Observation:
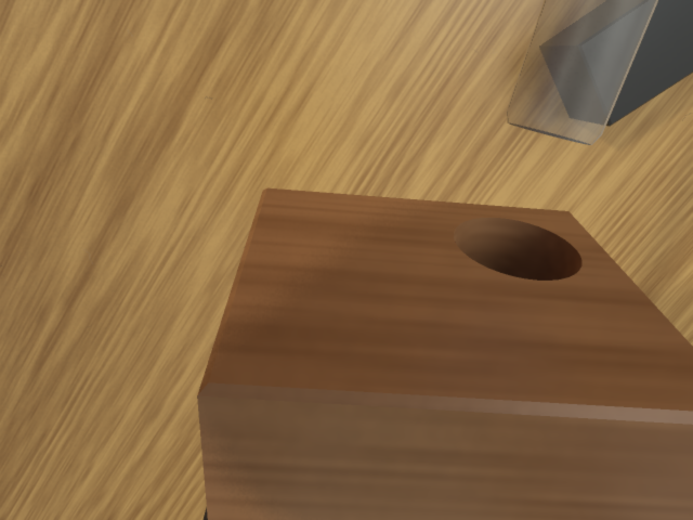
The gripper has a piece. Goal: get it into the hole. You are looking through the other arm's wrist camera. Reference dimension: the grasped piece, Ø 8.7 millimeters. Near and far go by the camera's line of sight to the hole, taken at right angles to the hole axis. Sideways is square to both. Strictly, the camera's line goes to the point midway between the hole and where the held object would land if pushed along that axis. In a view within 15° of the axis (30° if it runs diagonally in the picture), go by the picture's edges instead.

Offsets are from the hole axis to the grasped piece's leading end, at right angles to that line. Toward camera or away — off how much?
3 mm away from the camera.
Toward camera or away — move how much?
3 mm toward the camera.
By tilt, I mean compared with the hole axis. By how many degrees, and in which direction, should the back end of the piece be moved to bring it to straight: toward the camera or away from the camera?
12°, toward the camera
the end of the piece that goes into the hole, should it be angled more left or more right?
right
